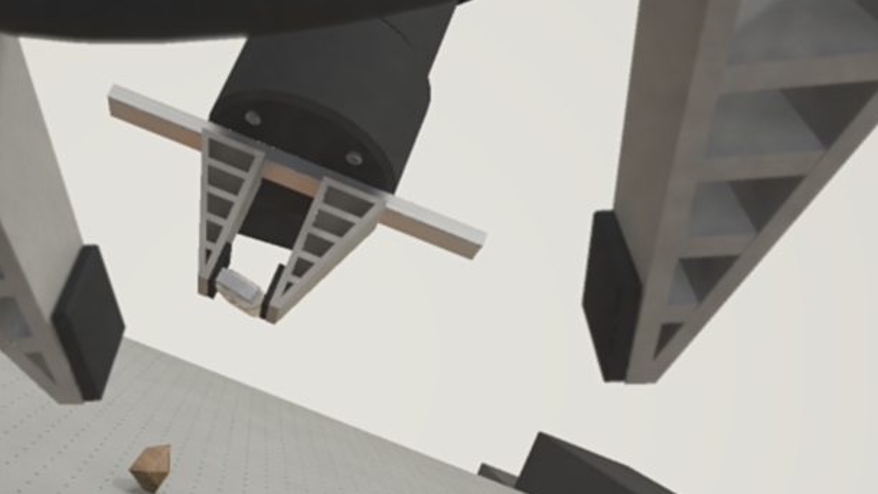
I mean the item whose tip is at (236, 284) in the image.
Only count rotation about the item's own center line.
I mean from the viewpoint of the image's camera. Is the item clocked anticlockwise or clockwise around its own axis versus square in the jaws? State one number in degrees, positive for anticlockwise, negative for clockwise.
-10
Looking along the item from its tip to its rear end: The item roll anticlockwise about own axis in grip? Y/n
No
